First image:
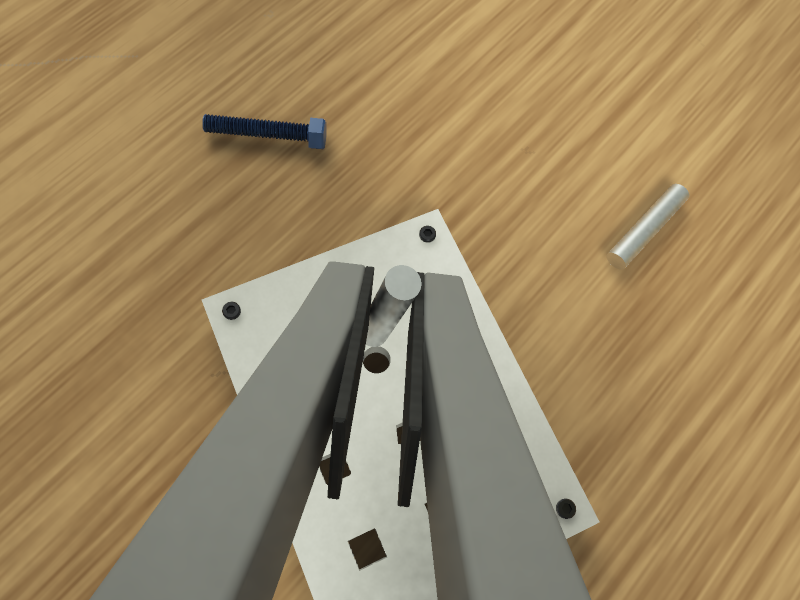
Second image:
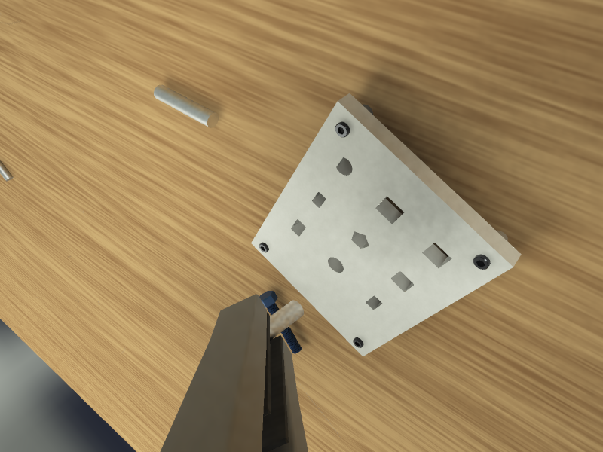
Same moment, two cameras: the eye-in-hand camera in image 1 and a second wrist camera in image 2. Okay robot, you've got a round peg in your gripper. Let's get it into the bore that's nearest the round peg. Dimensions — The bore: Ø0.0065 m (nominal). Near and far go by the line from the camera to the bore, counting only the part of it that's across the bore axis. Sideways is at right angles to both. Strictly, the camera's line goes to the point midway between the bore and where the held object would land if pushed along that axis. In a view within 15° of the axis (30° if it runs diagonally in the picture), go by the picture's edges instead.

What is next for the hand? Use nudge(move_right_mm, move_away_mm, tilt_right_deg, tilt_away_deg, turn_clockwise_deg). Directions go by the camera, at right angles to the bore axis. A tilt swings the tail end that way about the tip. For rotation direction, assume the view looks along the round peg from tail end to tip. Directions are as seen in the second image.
nudge(-1.0, -0.2, 7, 4, 0)
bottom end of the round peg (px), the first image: [373, 332]
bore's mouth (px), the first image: [376, 359]
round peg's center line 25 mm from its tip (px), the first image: [398, 290]
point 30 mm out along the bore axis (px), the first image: [379, 319]
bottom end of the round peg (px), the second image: [296, 308]
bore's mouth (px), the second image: [335, 265]
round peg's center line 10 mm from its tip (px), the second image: [274, 325]
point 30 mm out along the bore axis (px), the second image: [279, 321]
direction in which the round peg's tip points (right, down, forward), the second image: [0.67, -0.39, 0.63]
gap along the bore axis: 22 mm
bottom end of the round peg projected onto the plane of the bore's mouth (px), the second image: [337, 267]
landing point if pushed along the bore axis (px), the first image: [372, 360]
